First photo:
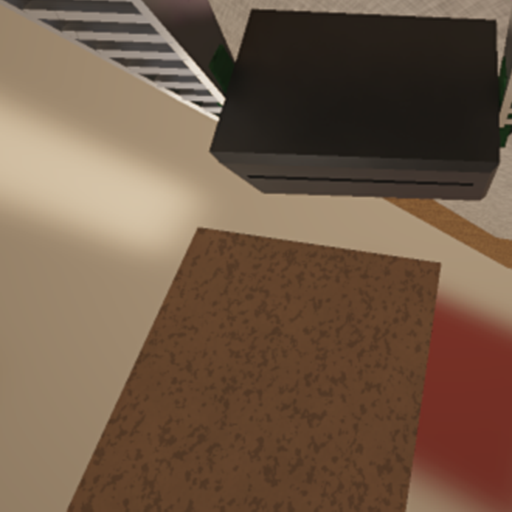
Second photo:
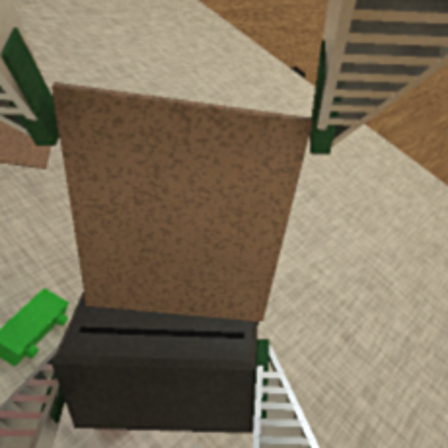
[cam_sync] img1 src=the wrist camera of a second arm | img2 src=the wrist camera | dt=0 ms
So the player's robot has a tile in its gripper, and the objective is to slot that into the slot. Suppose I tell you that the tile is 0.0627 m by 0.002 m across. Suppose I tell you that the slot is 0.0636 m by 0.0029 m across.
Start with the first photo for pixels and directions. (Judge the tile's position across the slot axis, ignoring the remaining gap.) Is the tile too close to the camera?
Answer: Yes.
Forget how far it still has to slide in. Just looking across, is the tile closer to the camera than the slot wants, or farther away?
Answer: closer
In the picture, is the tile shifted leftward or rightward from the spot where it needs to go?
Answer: It's shifted leftward.
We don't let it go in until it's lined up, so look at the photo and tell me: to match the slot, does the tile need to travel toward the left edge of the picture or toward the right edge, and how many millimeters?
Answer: Toward the right edge, 8 mm
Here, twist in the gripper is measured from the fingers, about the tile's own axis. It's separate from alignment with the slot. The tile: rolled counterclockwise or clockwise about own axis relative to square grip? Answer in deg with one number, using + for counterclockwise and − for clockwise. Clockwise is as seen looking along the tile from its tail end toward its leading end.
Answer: -1
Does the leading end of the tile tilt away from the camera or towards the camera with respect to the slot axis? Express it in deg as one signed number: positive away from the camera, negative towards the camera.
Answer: 4
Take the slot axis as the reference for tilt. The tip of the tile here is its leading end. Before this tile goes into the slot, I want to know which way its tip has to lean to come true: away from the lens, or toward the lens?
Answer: Toward the lens
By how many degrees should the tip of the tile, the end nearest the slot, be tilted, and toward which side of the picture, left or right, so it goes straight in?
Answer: 8° to the left
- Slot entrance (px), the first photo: (361, 180)
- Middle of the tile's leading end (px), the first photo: (319, 245)
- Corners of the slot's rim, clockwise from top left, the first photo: (245, 175), (473, 183), (472, 186), (249, 178)
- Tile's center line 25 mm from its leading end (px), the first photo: (285, 357)
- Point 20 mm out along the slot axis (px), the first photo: (352, 253)
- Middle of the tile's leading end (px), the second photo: (176, 311)
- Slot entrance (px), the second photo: (162, 332)
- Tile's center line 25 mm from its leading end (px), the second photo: (178, 269)
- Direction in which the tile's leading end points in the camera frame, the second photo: [-0.17, 0.77, 0.62]
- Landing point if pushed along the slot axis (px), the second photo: (180, 343)
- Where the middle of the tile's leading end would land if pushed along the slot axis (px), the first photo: (330, 174)
